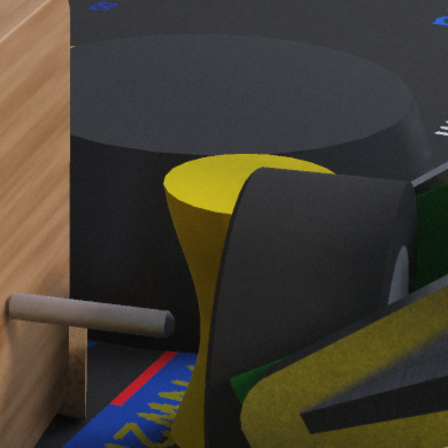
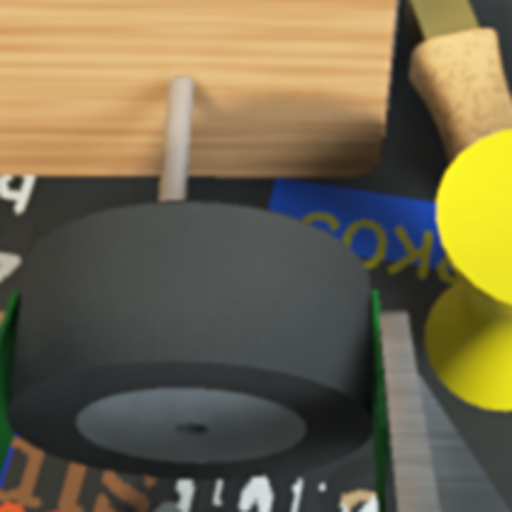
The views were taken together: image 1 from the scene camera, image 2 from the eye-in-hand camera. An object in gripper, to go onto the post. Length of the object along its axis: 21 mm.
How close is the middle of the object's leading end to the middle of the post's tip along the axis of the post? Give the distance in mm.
8.4 mm
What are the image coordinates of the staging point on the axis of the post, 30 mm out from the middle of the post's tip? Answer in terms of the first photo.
(392, 352)
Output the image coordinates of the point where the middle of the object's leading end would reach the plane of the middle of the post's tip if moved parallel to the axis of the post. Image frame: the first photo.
(180, 327)
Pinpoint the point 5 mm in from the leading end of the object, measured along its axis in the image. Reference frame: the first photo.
(275, 339)
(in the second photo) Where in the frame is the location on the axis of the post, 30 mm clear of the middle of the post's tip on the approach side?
(155, 426)
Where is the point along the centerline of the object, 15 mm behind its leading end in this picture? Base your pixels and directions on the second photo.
(194, 383)
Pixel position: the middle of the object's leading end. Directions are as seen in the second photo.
(199, 281)
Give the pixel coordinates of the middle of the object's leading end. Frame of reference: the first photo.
(240, 334)
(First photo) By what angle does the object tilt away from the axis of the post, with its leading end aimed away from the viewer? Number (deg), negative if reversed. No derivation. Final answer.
0
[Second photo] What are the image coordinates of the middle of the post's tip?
(170, 219)
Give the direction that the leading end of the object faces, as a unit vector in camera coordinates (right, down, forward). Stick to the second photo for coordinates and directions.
[0.00, -0.88, 0.48]
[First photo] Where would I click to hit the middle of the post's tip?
(173, 325)
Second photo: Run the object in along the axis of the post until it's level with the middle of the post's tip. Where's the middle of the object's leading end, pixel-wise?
(202, 227)
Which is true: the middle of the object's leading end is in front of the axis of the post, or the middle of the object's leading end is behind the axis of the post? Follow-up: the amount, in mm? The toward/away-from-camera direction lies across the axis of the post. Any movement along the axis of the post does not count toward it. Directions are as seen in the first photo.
4.8 mm behind
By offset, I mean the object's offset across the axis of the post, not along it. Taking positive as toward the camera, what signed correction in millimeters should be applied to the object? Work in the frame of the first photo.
+4.8 mm
